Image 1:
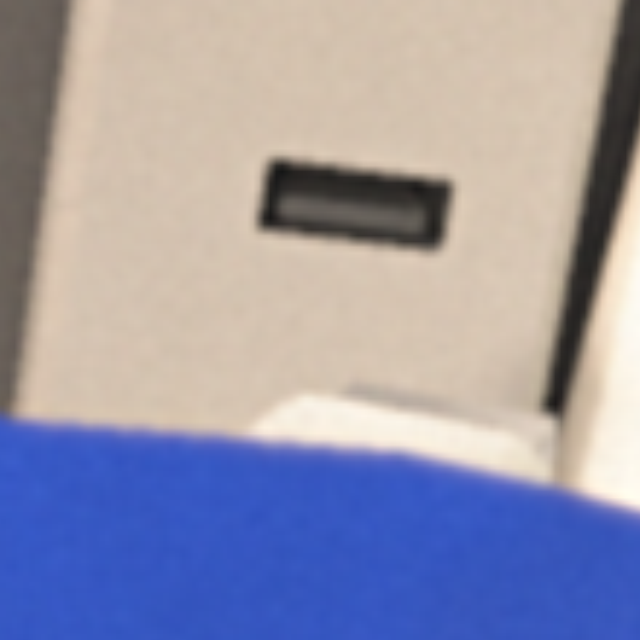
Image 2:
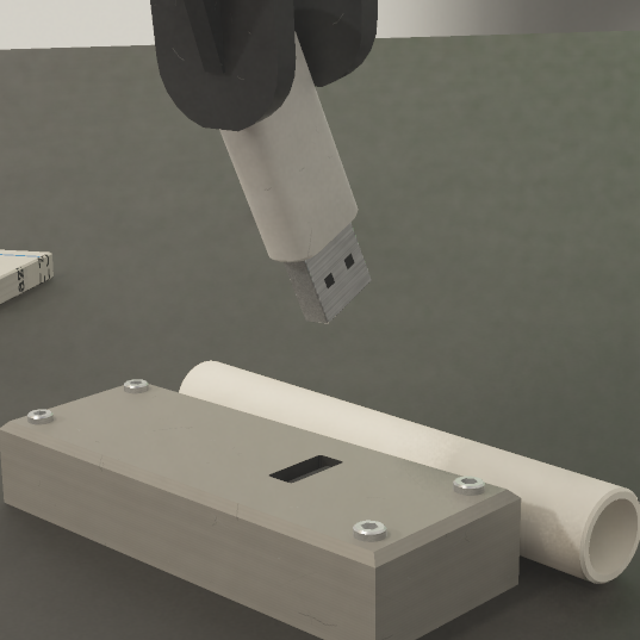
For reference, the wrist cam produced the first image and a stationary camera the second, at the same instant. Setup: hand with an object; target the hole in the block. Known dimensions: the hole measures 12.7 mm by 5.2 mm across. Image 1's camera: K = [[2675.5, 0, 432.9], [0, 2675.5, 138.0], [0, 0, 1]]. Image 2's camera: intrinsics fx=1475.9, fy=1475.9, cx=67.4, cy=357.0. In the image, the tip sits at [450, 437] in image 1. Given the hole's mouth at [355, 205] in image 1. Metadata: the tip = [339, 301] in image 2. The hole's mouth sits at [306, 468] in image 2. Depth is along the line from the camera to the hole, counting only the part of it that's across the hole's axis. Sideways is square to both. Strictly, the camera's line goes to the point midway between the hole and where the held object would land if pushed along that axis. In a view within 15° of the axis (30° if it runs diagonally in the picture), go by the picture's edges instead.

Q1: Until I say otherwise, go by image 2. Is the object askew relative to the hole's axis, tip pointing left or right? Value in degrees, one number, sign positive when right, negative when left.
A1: 18
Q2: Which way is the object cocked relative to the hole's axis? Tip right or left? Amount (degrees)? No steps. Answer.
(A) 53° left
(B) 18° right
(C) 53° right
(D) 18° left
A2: B
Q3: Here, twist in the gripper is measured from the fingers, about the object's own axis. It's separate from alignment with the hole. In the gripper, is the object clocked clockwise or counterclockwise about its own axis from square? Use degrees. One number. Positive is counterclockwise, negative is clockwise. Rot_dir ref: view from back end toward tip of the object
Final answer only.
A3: -8
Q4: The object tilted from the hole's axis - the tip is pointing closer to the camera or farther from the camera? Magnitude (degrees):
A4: Farther, 15°
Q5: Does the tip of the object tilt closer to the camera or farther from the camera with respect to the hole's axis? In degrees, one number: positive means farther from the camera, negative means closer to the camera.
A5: 15
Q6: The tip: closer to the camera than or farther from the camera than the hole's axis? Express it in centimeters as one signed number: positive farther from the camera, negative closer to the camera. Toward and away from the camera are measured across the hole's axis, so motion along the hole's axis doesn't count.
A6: -0.1
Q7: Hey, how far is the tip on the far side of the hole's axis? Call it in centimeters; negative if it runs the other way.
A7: -0.1
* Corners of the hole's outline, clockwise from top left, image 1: [266, 155], [457, 179], [443, 254], [254, 231]
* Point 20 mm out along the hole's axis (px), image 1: [398, 304]
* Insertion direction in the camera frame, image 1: [-0.15, -0.27, 0.95]
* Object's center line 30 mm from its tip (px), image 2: [275, 129]
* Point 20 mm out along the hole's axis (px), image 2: [304, 349]
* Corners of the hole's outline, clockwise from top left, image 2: [266, 475], [320, 454], [344, 462], [291, 483]
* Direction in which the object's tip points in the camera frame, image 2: [0.39, 0.81, 0.44]
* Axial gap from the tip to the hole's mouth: 2.8 cm
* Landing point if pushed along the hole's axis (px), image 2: [340, 471]
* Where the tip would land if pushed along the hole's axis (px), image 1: [382, 279]
